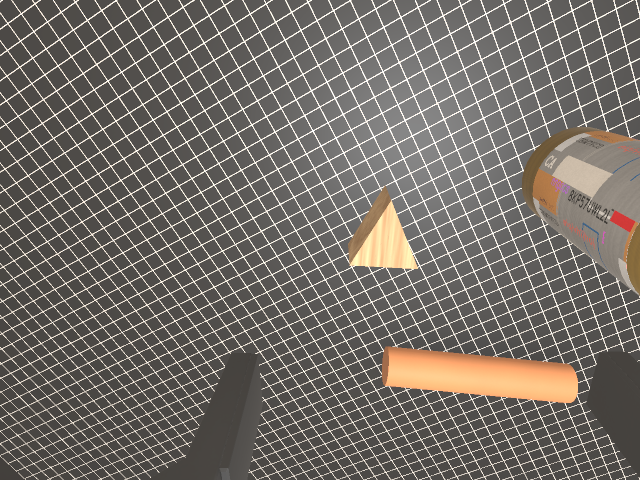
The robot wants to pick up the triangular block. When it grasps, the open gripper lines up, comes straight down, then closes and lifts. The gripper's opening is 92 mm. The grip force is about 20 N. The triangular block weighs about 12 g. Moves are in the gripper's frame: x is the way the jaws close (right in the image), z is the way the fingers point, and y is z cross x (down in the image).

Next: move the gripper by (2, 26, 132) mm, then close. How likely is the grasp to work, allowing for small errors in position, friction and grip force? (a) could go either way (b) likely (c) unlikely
a

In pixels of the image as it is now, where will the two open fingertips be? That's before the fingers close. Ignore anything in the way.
(302, 262) and (462, 260)

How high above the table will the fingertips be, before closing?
8 mm
